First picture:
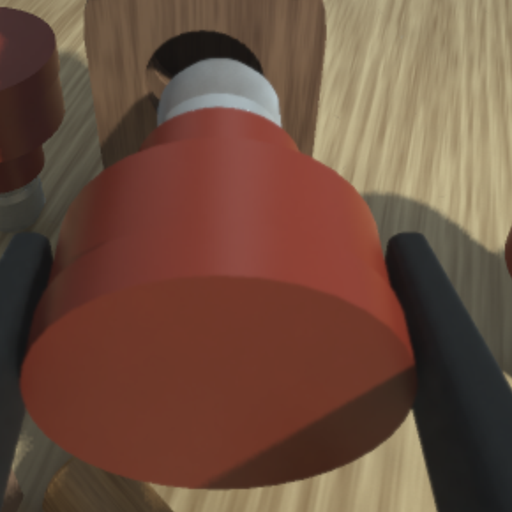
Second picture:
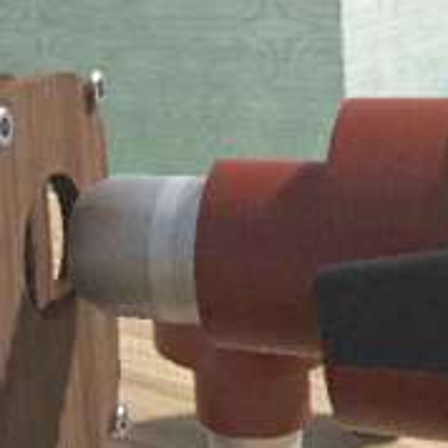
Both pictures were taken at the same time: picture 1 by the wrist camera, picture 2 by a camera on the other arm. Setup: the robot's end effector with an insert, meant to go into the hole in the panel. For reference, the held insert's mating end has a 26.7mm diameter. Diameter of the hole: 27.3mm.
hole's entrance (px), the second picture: (56, 246)

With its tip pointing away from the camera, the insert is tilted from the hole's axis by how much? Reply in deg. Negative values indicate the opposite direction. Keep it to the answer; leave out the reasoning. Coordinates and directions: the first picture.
0
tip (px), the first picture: (218, 98)
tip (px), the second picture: (89, 243)
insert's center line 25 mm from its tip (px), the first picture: (218, 171)
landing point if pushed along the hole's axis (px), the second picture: (64, 241)
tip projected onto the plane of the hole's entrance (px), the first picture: (218, 85)
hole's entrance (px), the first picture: (203, 84)
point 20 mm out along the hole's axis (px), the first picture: (202, 138)
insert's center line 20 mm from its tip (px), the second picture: (188, 249)
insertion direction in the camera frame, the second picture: [-0.90, 0.01, 0.44]

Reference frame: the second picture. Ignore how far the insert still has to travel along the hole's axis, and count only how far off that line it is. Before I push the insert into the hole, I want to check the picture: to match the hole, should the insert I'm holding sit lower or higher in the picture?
lower

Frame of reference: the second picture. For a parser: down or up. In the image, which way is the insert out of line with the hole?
up
